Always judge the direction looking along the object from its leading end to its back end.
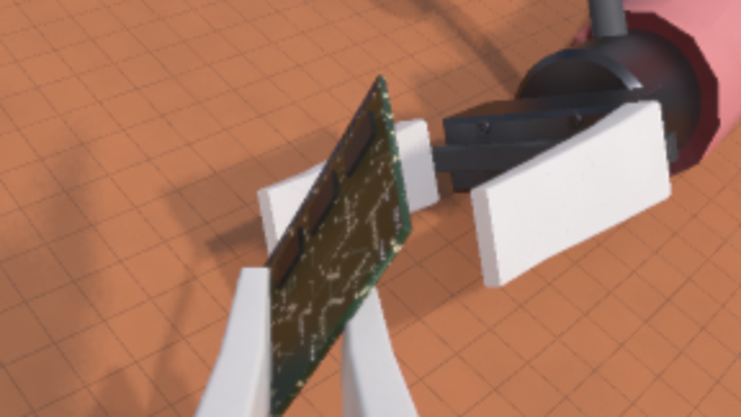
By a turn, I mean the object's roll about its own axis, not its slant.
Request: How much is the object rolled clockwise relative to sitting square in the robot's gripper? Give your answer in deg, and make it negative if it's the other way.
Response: -27

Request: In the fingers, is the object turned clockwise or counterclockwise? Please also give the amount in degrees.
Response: 27° counterclockwise
